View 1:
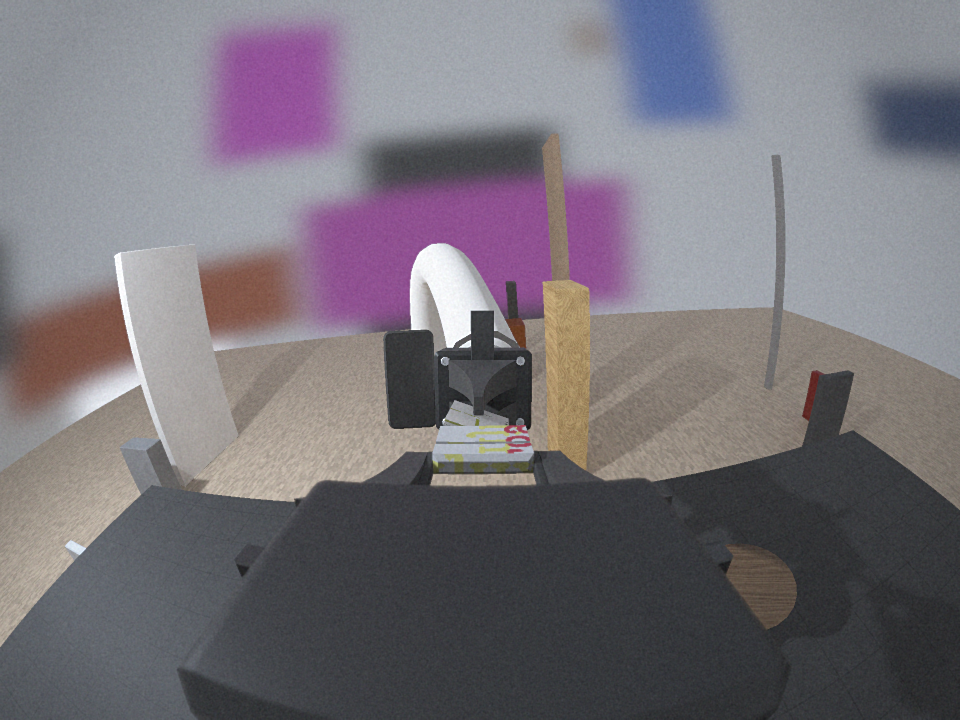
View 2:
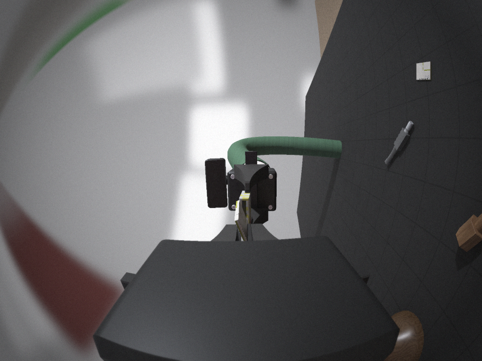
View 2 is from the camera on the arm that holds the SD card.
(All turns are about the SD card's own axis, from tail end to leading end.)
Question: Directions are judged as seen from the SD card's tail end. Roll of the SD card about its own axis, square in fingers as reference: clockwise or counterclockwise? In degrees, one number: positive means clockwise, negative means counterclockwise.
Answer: -19
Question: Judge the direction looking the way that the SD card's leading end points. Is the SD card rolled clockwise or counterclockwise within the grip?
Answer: counterclockwise
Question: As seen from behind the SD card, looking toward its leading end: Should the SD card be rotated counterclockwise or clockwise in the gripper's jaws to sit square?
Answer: clockwise
